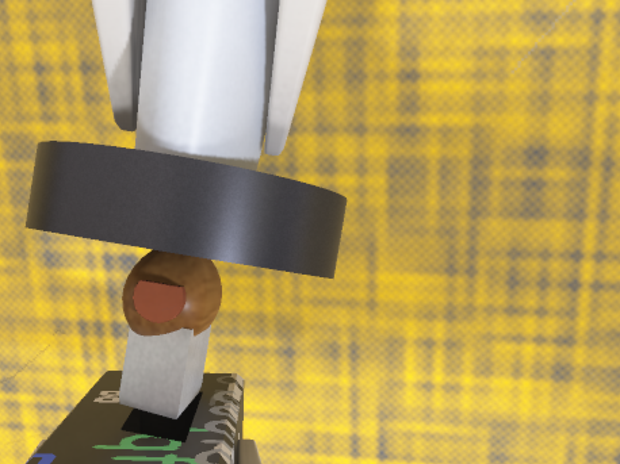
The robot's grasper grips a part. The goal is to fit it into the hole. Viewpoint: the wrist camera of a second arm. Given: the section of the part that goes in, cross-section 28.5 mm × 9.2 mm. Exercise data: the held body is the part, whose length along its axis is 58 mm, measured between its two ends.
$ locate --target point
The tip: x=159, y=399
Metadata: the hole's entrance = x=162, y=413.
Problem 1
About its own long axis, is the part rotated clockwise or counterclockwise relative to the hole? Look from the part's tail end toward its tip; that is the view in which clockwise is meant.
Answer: clockwise

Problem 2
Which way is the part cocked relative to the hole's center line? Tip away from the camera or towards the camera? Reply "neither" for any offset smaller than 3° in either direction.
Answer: towards

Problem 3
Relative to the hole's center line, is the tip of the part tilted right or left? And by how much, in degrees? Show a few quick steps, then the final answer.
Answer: Tip at x=159, y=399
50 mm back along its center line: x=212, y=67
If it were straight, that would be at x=162, y=56
The difference has a component of 51.7 px right
At about 6.99 px/mm, that's 51.7 / 6.99 = 7.4 mm
Its tail end leans asin(7.4 / 50) = 9° that way, so its tip points left
So: left, 9°
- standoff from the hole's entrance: 2.1 mm
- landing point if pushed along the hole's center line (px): x=159, y=413
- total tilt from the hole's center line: 10°
